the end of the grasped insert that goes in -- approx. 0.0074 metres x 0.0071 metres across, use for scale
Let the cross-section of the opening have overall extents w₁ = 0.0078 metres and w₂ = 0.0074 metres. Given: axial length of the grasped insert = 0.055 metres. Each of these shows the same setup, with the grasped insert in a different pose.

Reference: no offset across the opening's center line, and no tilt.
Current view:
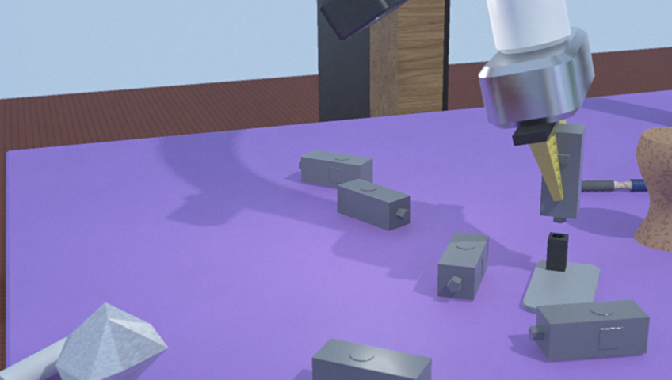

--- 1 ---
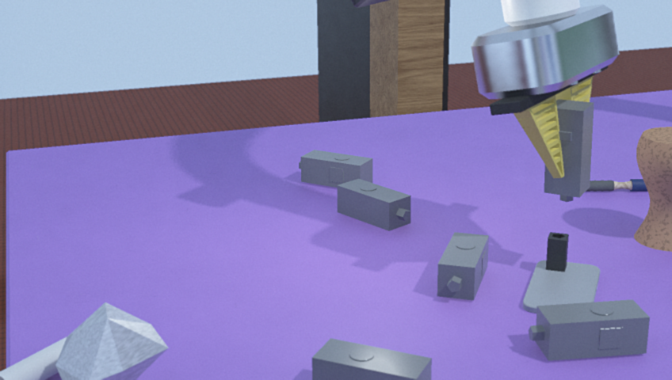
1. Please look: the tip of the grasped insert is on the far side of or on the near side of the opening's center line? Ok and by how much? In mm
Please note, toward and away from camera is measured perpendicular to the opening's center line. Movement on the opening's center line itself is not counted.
Near side, 1.4 mm
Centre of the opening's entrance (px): (558, 235)
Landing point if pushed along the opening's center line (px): (564, 237)
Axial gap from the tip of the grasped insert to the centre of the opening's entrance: 22.6 mm

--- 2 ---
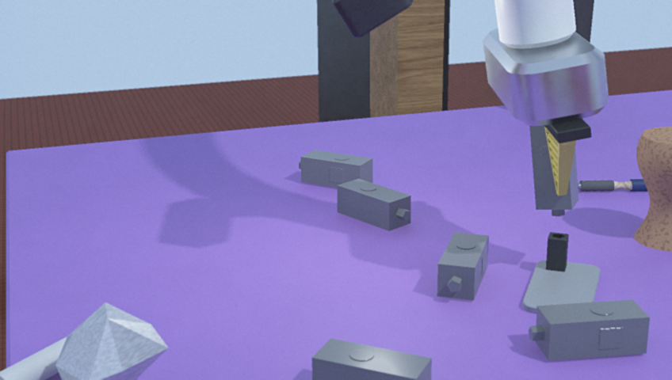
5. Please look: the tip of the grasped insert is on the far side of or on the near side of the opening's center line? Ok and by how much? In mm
Far side, 2.5 mm
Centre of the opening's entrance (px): (558, 235)
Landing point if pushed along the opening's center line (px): (557, 234)
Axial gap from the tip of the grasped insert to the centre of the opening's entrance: 11.8 mm

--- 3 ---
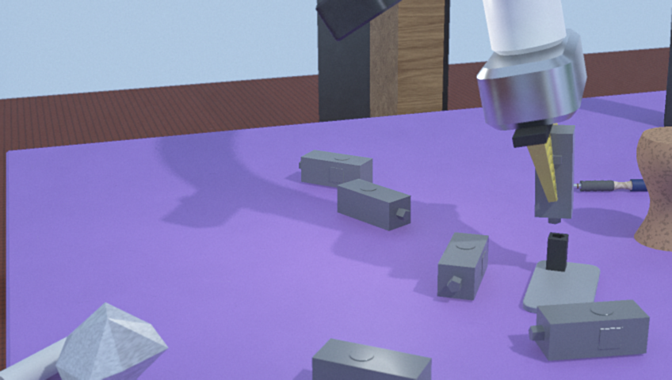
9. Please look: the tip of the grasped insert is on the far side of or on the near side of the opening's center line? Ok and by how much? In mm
Far side, 1.9 mm
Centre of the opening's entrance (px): (558, 235)
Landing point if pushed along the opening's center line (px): (553, 234)
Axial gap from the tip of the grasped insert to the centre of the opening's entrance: 7.4 mm

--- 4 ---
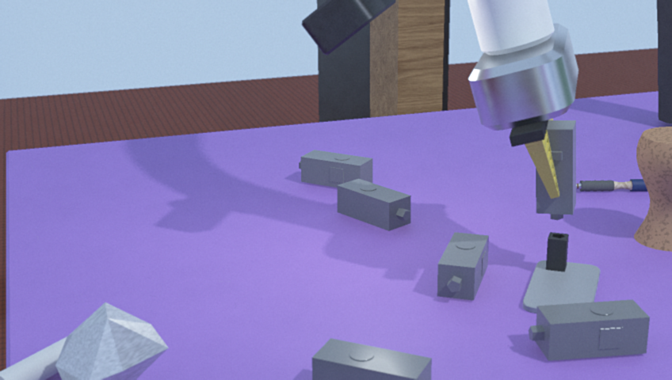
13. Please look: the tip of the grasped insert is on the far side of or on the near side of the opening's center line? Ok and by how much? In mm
Far side, 0.2 mm
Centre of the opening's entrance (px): (558, 235)
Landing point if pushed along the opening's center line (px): (555, 235)
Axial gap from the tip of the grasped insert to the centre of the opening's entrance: 10.6 mm

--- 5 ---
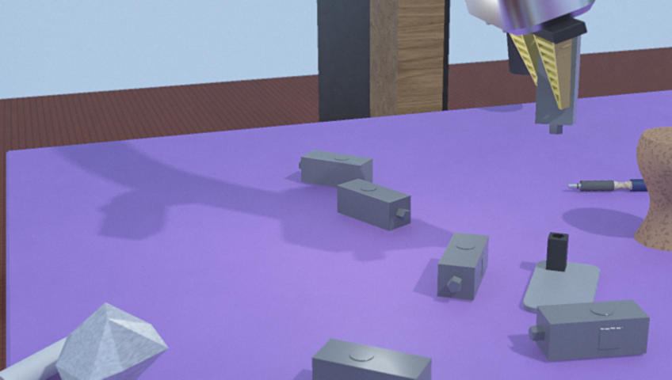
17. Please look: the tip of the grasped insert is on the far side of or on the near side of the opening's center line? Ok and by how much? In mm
Far side, 0.1 mm
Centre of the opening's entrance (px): (558, 235)
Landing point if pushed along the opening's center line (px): (549, 235)
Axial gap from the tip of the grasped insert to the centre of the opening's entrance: 60.4 mm
